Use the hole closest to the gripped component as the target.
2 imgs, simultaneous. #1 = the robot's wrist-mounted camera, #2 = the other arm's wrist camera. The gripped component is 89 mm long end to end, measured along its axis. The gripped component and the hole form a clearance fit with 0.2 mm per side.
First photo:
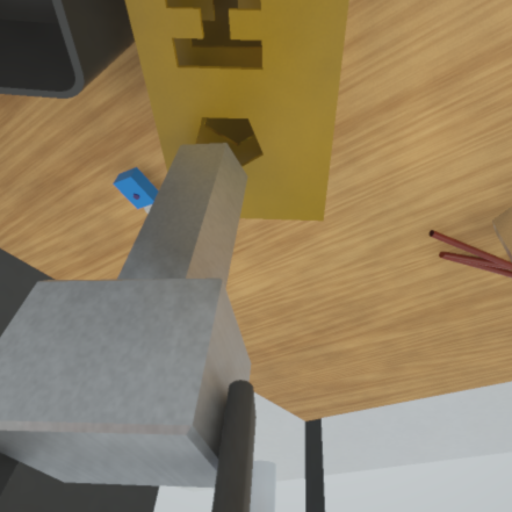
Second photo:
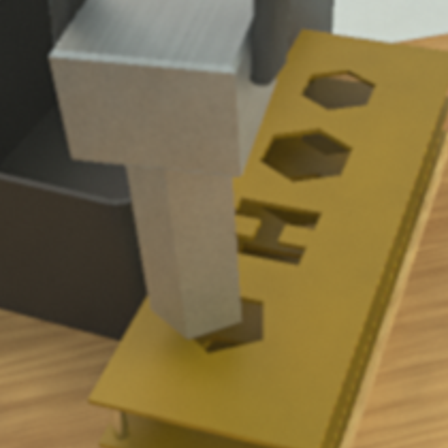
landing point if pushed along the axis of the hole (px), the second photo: (201, 328)
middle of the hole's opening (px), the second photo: (224, 320)

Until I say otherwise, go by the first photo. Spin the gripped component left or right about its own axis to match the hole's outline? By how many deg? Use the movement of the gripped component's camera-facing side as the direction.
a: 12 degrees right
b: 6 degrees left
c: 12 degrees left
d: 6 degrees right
d

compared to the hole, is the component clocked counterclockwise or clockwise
counterclockwise
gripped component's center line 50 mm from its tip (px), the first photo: (172, 284)
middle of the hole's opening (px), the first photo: (227, 144)
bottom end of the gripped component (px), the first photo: (210, 168)

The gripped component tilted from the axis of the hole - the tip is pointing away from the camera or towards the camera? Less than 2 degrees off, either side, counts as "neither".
neither
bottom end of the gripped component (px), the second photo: (199, 305)

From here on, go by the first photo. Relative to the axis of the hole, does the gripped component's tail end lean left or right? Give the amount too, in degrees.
left, 1 degree
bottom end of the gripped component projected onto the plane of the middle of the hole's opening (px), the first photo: (215, 154)
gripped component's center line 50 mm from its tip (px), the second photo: (183, 161)

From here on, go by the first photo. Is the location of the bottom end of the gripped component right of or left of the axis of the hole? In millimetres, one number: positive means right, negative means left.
-4

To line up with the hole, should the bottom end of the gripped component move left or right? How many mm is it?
right, 4 mm
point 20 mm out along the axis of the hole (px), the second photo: (221, 270)

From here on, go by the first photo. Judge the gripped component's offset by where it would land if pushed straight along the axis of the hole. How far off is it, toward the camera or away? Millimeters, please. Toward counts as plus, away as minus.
-7 mm

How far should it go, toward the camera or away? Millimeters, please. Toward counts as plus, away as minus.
+7 mm
